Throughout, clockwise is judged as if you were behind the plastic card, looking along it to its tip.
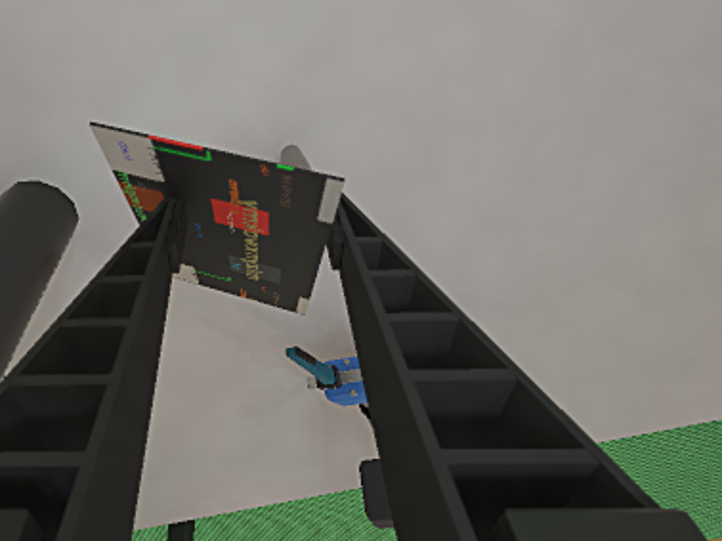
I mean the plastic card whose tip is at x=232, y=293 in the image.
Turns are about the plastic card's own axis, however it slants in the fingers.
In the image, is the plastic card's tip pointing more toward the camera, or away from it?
Away

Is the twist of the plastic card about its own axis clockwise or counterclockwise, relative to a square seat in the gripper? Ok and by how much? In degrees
17.6 degrees clockwise

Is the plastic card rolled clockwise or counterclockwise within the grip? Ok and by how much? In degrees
17.6 degrees clockwise
